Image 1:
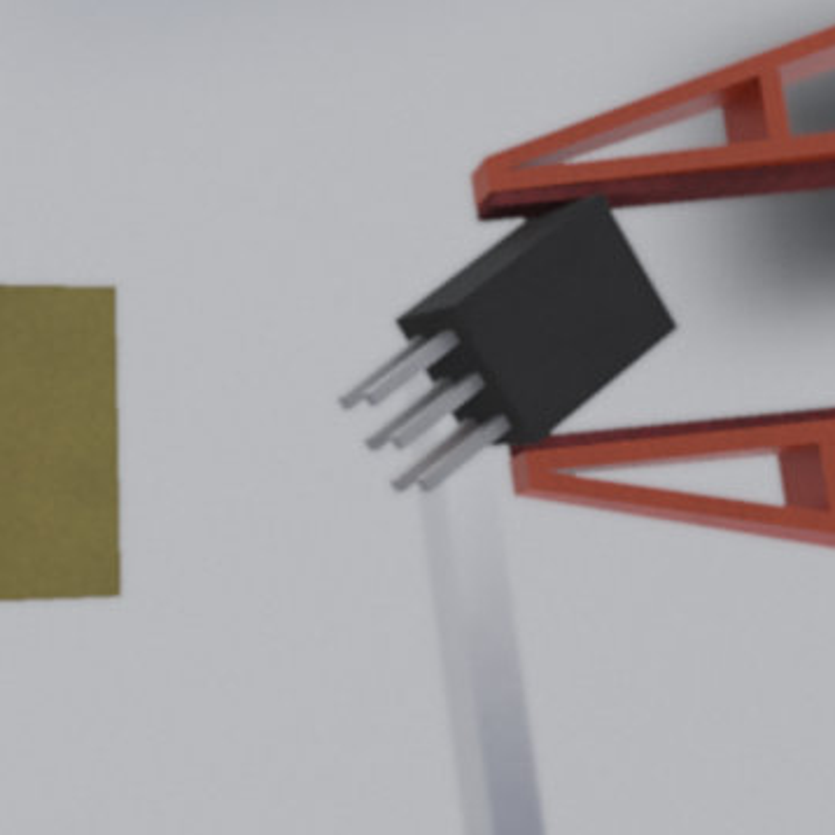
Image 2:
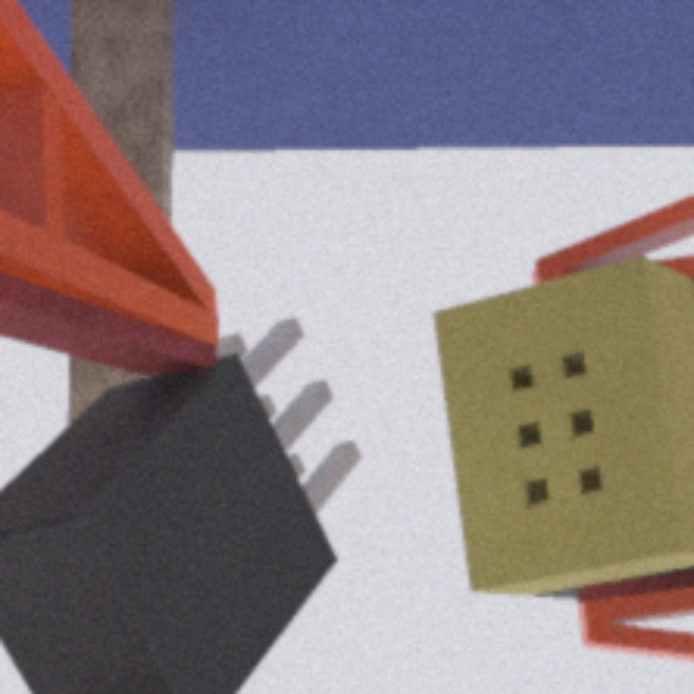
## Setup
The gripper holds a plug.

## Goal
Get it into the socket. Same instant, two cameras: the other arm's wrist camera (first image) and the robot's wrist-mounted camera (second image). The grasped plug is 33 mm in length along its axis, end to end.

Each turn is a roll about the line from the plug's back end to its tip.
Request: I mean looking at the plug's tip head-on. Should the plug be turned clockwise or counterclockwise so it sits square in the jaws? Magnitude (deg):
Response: 9° counterclockwise
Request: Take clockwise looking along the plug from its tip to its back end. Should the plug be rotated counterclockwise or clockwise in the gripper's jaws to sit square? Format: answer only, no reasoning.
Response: Counterclockwise
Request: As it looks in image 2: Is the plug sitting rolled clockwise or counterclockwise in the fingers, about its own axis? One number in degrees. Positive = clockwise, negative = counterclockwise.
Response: -9
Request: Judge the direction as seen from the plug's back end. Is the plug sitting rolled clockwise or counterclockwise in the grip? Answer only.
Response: Counterclockwise
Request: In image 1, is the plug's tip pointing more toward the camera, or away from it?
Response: Toward
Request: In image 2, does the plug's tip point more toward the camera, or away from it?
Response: Away
